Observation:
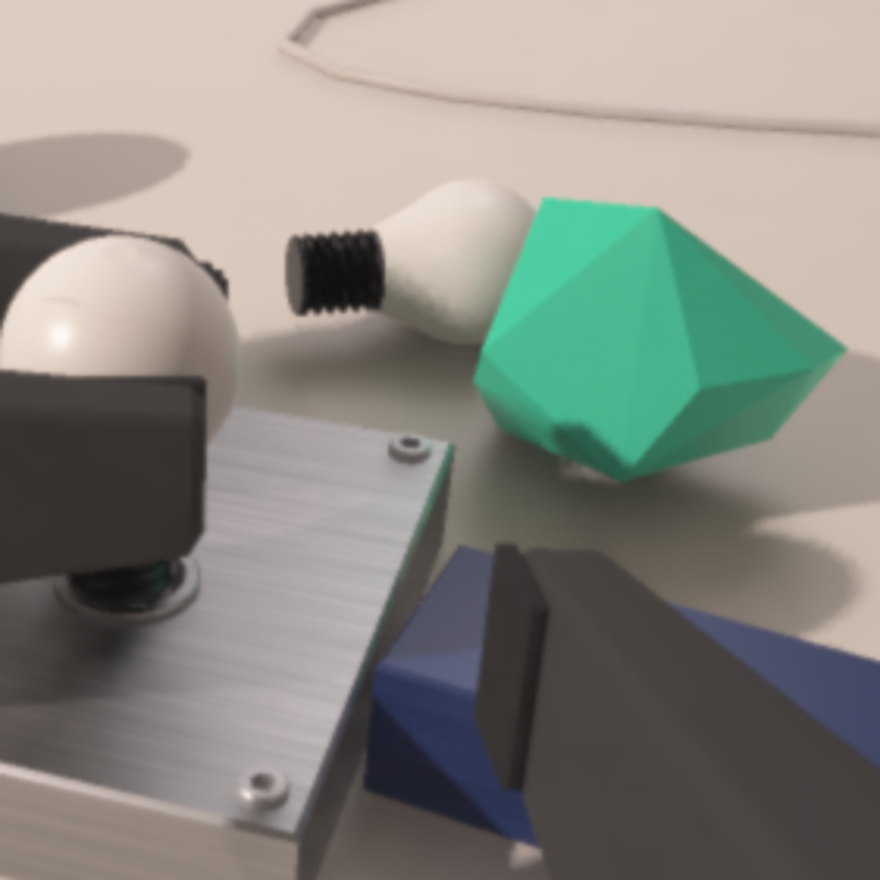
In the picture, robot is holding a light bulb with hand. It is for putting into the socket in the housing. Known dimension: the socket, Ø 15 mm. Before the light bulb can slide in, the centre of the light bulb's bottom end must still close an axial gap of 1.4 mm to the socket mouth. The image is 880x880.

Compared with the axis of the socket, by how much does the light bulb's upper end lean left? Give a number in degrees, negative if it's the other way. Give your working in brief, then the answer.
Leading end at (120, 575)
30 mm back along its center line: (120, 365)
If it were straight, that would be at (119, 359)
The difference has a component of 0.2 px right
At about 8.84 px/mm, that's 0.2 / 8.84 = 0.0 mm
Its upper end leans asin(0.0 / 30) = 0° that way
Answer: 0
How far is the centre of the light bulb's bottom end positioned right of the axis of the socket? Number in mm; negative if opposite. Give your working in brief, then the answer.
Leading end at (120, 575), socket at (126, 571)
Gap along the axis ≈ 1.4 mm
Pushed straight in, it lands at (120, 584)
Its miss has a component of 6.4 px left
Scale that way ≈ 8.01 px/mm
Offset = 6.4 / 8.01 = 0.8 mm
Answer: -0.8
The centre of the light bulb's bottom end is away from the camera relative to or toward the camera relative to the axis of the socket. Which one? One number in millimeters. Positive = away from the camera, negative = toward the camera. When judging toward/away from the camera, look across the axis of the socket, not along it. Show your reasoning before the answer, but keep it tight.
Leading end at (120, 575), socket at (126, 571)
Gap along the axis ≈ 1.4 mm
Pushed straight in, it lands at (120, 584)
Its miss has a component of 12.1 px toward the camera
Scale that way ≈ 4.66 px/mm
Offset = 12.1 / 4.66 = 2.6 mm
Answer: -2.6
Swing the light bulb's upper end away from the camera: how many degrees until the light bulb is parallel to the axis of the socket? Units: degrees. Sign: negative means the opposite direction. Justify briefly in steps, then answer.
If it were straight, the light bulb would be seen about 55° from end-on
It's seen about 52° from end-on
Its upper end leans 55 - 52 = 3° toward the camera, so its leading end points away from the camera
Answer: 3
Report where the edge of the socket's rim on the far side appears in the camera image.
(126, 538)
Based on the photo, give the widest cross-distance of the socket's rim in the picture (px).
119 px
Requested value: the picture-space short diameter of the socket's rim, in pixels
69 px
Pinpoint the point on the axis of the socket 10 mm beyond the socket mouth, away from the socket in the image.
(126, 504)
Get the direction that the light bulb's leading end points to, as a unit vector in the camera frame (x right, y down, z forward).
[0.01, 0.75, 0.66]
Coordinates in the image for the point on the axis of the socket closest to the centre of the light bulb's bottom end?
(126, 563)
